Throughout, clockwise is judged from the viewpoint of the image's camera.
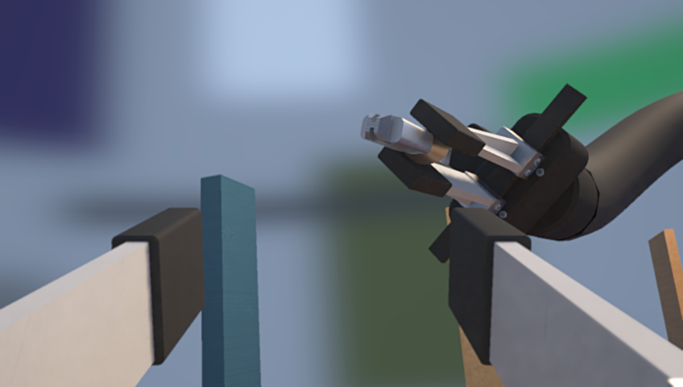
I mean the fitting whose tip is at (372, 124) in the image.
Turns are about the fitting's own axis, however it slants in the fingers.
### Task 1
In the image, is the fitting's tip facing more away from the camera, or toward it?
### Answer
Toward
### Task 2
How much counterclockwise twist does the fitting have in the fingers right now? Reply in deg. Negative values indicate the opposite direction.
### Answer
32
